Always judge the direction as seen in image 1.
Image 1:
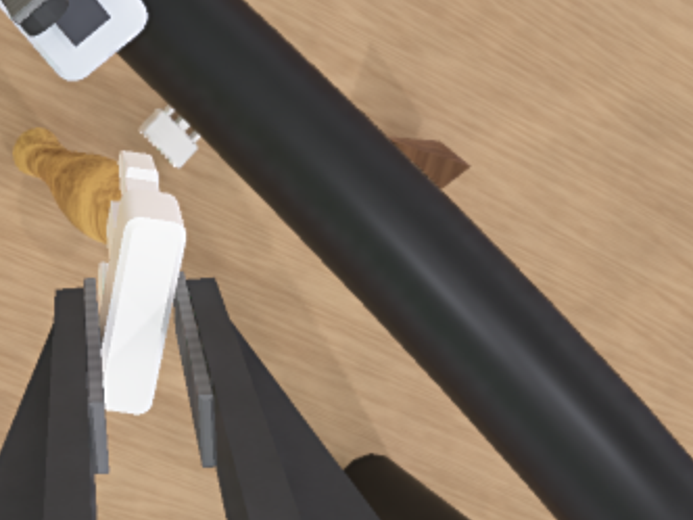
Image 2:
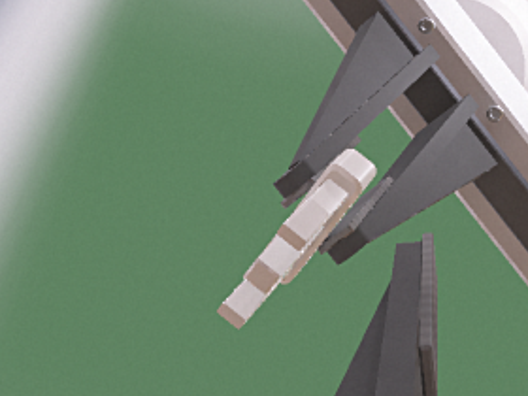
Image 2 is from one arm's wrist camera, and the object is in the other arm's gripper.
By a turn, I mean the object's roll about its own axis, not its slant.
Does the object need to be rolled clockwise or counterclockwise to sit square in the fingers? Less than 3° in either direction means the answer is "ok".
Counterclockwise
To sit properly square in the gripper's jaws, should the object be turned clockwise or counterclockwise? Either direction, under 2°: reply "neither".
Counterclockwise
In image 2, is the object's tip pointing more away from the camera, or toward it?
Toward
